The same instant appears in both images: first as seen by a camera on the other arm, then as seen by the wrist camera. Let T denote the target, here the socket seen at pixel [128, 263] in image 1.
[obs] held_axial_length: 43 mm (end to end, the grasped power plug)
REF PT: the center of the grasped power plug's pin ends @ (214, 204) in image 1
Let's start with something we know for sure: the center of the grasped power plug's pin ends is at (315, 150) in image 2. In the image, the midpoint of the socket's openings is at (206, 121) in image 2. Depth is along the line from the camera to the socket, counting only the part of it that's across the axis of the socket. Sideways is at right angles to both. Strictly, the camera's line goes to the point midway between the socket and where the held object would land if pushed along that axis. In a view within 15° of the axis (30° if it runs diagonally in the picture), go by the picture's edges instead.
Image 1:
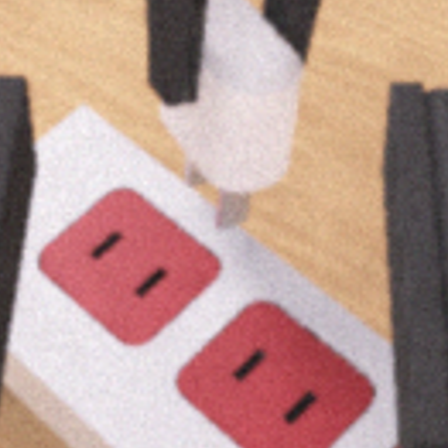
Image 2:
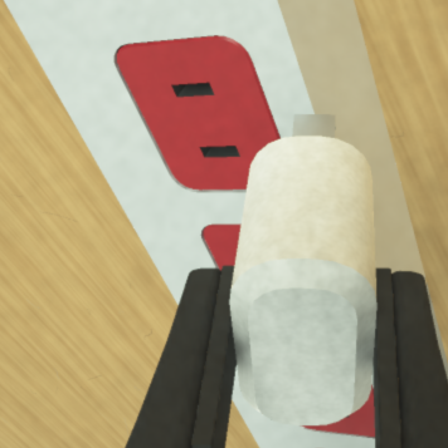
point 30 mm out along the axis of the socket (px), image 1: (100, 173)
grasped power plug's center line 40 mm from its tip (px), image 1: (233, 44)
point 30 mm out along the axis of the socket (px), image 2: (122, 246)
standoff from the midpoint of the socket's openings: 3 mm
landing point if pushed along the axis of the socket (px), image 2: (320, 140)
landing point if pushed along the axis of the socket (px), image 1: (216, 211)
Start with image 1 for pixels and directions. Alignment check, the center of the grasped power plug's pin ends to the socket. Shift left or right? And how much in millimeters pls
left, 19 mm
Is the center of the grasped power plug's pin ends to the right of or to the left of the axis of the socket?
right
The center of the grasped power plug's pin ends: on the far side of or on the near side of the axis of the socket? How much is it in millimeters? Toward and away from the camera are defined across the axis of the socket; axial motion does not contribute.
far side, 6 mm
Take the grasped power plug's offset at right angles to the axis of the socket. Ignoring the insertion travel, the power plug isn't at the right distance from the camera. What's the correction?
Bring it closer to the camera.
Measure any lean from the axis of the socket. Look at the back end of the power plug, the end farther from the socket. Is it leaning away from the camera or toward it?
Away
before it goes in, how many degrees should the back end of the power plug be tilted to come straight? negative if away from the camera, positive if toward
+8°
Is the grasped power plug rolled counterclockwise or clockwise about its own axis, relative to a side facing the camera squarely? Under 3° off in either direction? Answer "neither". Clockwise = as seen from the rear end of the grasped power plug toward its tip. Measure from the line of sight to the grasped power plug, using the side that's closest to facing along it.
counterclockwise
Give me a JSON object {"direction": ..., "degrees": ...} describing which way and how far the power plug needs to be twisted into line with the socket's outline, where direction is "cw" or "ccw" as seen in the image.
{"direction": "ccw", "degrees": 15}
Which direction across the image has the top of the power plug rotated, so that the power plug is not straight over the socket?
Right
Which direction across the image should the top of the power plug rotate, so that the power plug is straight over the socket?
Left
